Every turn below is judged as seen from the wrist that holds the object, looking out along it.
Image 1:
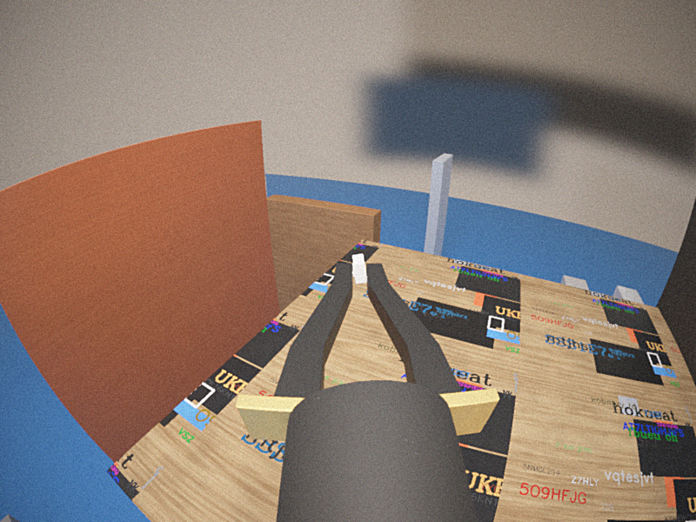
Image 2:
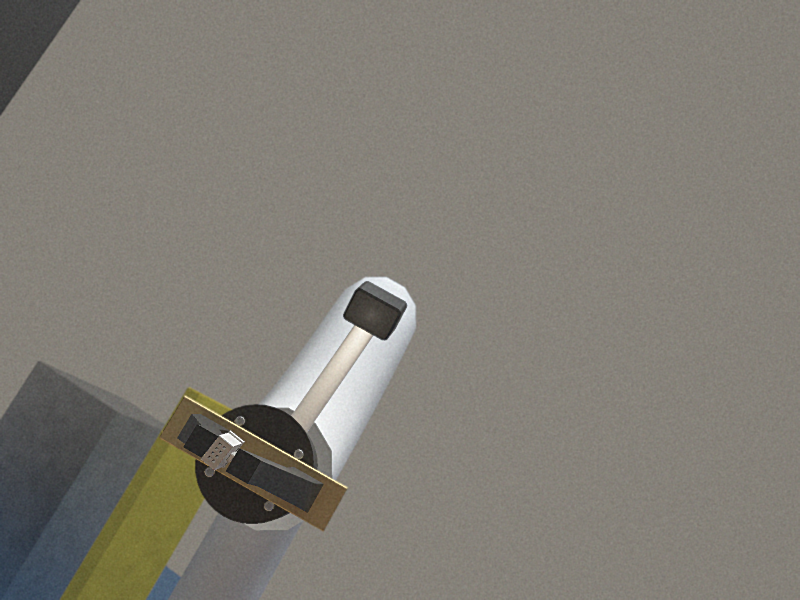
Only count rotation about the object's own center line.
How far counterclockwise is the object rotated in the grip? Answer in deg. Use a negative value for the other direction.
9

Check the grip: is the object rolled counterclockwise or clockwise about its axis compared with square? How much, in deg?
9° counterclockwise

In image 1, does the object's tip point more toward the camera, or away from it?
away
